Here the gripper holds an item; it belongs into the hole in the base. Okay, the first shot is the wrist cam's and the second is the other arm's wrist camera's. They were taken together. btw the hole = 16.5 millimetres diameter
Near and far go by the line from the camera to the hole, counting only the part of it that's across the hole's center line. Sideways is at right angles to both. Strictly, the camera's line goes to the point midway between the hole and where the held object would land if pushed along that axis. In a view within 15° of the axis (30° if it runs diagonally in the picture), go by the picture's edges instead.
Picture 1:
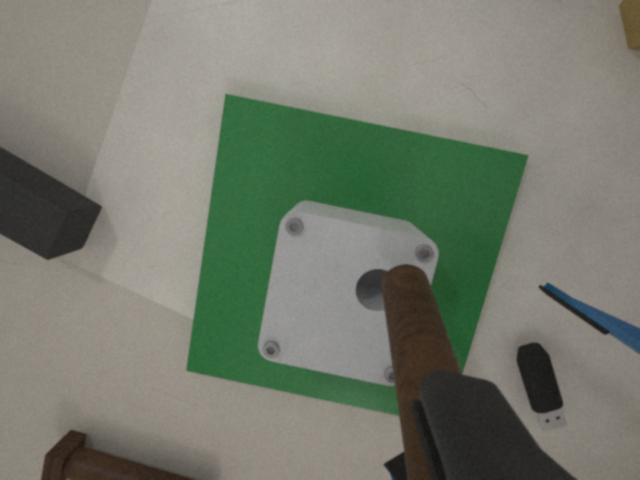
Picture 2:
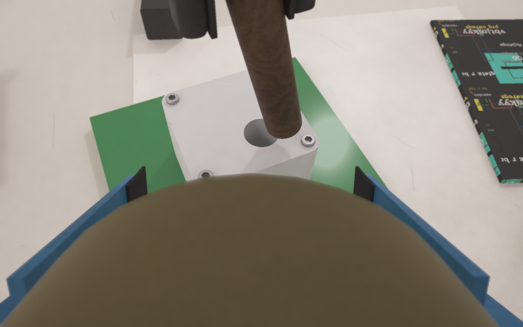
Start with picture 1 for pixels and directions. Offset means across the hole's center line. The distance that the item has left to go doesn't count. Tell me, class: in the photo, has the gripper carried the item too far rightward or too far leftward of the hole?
It has carried it too far rightward.
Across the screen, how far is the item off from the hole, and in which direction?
10 mm to the right
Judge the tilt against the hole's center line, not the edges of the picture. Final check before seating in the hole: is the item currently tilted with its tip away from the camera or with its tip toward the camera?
It is tilted with its tip 12° toward the camera.
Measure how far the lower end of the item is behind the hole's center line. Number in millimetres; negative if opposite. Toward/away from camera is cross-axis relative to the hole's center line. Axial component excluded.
-2
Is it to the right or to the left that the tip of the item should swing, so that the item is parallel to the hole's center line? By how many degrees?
left, 6 degrees
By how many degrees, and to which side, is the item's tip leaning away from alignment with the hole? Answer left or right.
6 degrees, right
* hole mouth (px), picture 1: (377, 290)
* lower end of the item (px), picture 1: (404, 284)
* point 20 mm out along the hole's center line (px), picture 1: (383, 310)
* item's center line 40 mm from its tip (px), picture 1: (425, 369)
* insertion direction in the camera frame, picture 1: [0.05, -0.19, 0.98]
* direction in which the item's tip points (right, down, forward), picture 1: [0.07, -0.42, 0.90]
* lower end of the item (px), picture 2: (283, 122)
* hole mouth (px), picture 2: (261, 132)
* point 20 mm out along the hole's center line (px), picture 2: (262, 103)
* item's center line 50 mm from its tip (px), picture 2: (264, 41)
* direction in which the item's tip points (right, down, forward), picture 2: [0.18, 0.44, 0.88]
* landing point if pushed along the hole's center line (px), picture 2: (281, 138)
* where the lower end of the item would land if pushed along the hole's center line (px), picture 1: (399, 275)
